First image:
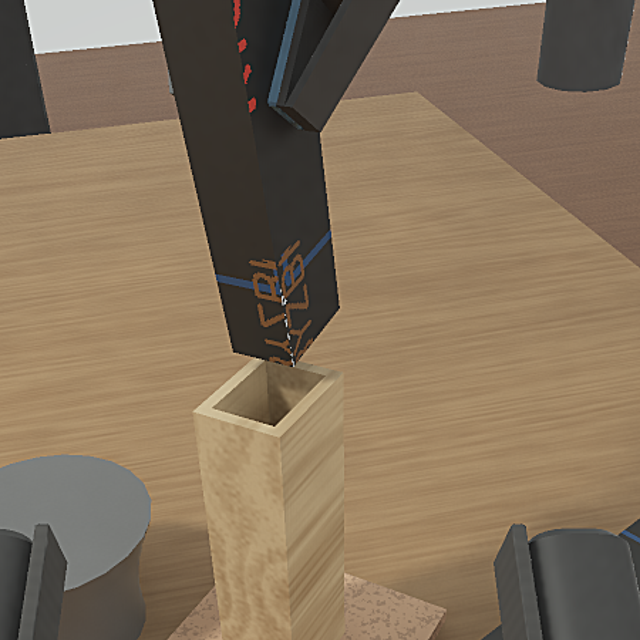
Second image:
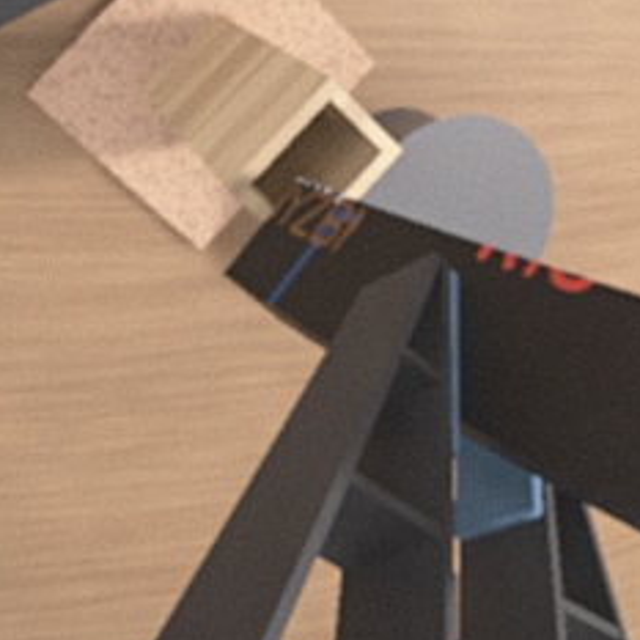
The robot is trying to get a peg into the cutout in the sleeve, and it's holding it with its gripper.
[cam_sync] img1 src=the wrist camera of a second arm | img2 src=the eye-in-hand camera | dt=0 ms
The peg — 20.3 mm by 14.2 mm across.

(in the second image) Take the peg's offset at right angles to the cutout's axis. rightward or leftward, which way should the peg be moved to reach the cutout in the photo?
rightward
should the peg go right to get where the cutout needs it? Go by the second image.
yes
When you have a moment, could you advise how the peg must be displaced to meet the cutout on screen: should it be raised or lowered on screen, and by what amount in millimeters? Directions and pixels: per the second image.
Raised, 11.5 mm
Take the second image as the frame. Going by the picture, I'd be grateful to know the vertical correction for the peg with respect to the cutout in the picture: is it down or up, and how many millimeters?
Up, 11.5 mm
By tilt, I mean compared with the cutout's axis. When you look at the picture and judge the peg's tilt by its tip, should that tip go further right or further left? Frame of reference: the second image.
The tip should go further right.
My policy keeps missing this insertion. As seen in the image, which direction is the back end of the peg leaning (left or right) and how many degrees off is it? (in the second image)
Right, 8 degrees
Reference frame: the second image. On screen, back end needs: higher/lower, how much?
Lower, 6°
